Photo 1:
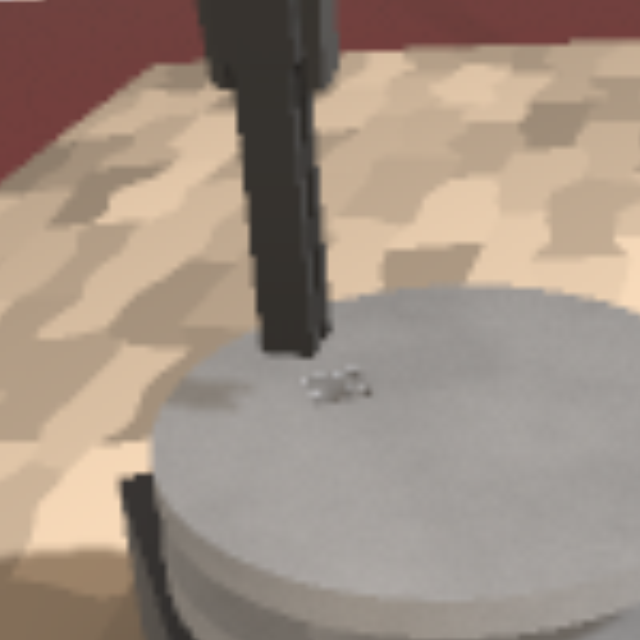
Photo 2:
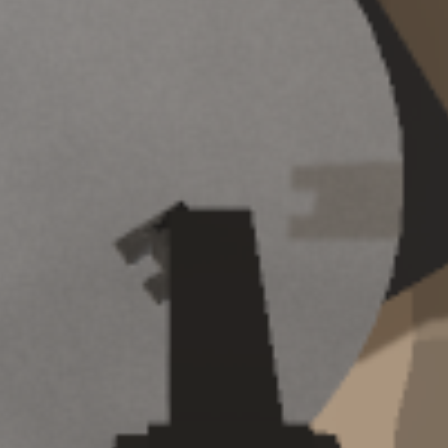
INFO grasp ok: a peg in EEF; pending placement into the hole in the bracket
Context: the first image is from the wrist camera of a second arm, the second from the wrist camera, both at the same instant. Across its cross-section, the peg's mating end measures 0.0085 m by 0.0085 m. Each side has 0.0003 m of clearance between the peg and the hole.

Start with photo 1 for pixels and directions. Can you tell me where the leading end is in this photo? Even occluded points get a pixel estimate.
(297, 344)
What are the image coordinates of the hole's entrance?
(336, 387)
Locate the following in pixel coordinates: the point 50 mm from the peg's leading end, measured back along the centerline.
(267, 33)
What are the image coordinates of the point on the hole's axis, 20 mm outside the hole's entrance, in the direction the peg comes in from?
(326, 273)
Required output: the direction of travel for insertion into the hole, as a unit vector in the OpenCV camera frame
[0.11, 0.79, 0.60]
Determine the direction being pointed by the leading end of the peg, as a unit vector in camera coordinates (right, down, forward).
[0.11, 0.80, 0.59]
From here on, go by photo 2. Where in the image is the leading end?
(208, 244)
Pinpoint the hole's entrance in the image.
(170, 254)
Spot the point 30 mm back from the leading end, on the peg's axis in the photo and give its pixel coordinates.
(219, 382)
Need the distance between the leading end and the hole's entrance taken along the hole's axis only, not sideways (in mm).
10.0 mm
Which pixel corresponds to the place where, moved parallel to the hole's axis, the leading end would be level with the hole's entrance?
(205, 209)
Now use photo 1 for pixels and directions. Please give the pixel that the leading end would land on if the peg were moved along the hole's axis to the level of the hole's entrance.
(302, 401)
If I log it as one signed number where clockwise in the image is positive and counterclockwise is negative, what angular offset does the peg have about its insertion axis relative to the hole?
34°
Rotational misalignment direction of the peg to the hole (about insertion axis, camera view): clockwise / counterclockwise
clockwise
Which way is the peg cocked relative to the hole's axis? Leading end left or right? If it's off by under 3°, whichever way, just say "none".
none
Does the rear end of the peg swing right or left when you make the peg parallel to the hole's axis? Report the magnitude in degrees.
0°
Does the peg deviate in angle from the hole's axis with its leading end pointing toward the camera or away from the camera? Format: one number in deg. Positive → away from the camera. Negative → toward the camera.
0
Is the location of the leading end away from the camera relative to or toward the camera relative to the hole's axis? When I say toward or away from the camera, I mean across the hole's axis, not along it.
toward
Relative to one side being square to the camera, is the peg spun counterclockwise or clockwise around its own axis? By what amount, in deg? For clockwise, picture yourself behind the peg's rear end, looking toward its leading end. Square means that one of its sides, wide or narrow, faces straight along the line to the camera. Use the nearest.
Hard to tell from this view: probably between 54° clockwise and 0°. A closer look or another angle would help.
